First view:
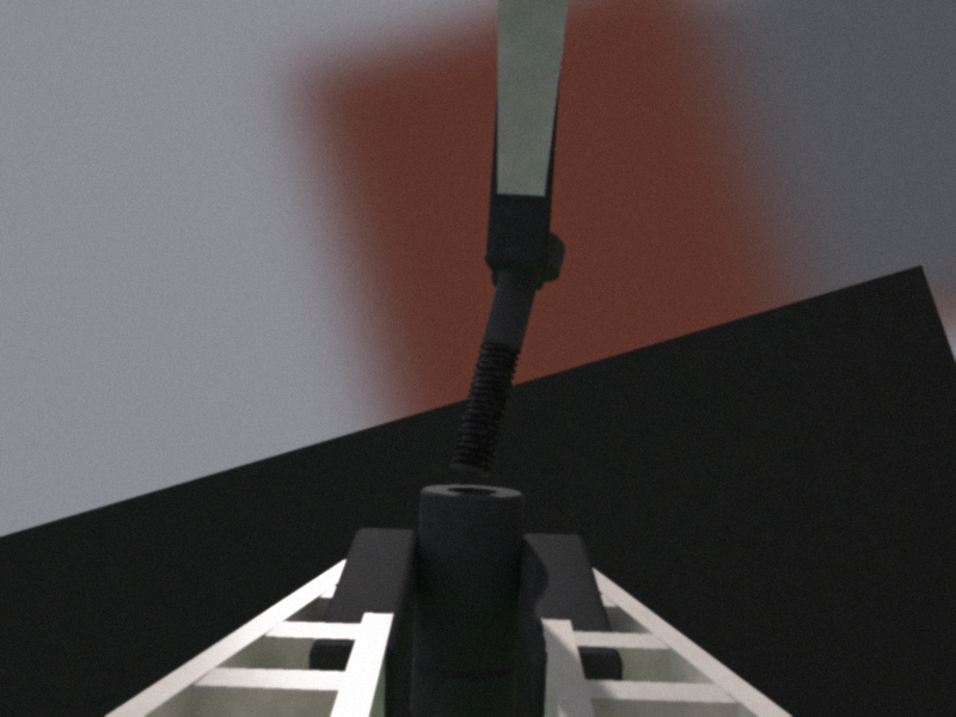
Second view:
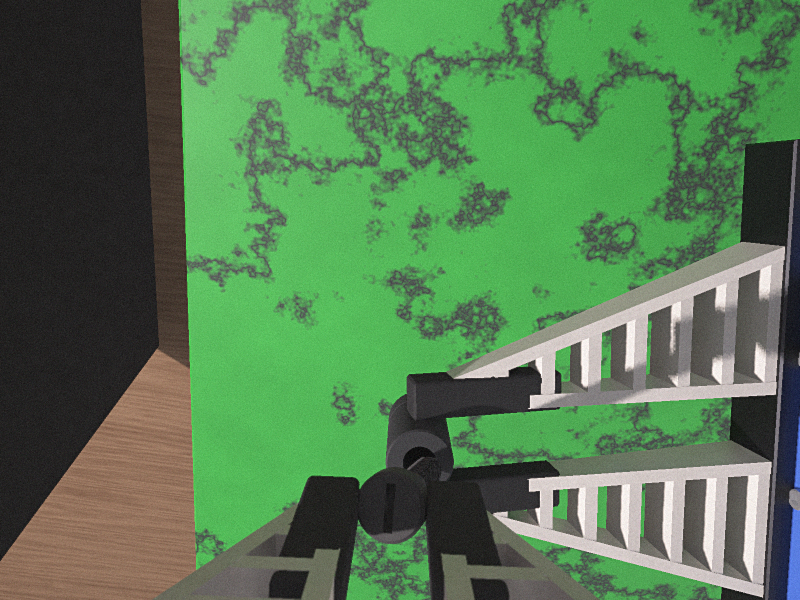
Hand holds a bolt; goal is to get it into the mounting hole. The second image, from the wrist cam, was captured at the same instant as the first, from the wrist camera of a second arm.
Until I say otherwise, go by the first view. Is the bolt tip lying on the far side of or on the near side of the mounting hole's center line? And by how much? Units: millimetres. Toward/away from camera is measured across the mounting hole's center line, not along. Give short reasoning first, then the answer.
The first view: tip at (469, 471), mounting hole at (472, 490)
The second view: tip at (428, 470), mounting hole at (419, 462)
Let g be the gap along the axis, d the offset away from the first view's camera, and s the offset to the right in the first view
s ≈ -0.6 mm
In the first view it looks 2.6 mm out along the axis: 0.99 g + 0.12 d = 2.6
In the second view it looks 1.6 mm across the axis (right is positive): -1.0 d + 0.04 s = 1.6
Solving: g = 2.8 mm, d = -1.6 mm
So: 1.6 mm to the near side
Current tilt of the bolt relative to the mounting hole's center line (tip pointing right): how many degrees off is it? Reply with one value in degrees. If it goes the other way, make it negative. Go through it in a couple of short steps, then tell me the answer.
Tip at (469, 471)
20 mm back along its center line: (503, 336)
If it were straight, that would be at (476, 327)
The difference has a component of 28.6 px right
At about 7.05 px/mm, that's 28.6 / 7.05 = 4.1 mm
Its tail end leans asin(4.1 / 20) = 12° that way, so its tip points left
So: -12
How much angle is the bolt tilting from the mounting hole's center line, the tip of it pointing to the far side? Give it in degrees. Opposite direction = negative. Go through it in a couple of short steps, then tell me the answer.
If it were straight, the bolt would be seen about 85° from end-on
It's seen about 96° from end-on
Its tail end leans 96 - 85 = 11° to the far side, so its tip points to the near side
So: -11
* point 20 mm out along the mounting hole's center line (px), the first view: (479, 348)
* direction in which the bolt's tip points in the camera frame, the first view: [-0.25, 0.94, -0.24]
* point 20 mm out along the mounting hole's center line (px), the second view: (422, 502)
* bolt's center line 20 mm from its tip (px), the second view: (408, 489)
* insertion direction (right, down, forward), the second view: [0.01, -0.13, 0.99]
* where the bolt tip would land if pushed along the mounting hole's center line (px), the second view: (427, 465)
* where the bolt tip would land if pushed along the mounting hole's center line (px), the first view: (468, 491)
